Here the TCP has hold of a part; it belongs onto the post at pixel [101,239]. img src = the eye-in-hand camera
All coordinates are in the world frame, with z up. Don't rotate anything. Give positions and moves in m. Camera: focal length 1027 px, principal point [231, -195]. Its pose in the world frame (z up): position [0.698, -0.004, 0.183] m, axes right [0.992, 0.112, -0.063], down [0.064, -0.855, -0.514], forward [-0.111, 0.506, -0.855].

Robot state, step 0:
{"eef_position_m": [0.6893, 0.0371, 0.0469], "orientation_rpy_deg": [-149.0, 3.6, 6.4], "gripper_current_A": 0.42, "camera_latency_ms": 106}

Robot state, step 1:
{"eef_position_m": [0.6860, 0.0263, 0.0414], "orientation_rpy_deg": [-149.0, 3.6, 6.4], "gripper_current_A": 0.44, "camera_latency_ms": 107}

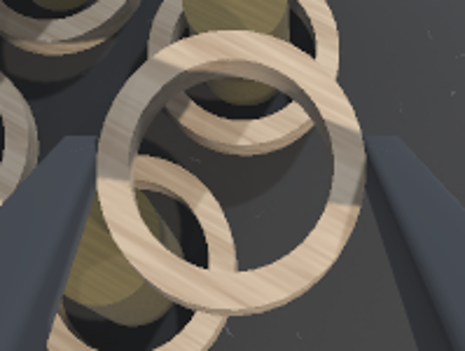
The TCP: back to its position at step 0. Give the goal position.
[0.6893, 0.0371, 0.0469]

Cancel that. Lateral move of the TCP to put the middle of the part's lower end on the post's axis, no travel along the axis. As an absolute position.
[0.6680, 0.0177, 0.0414]
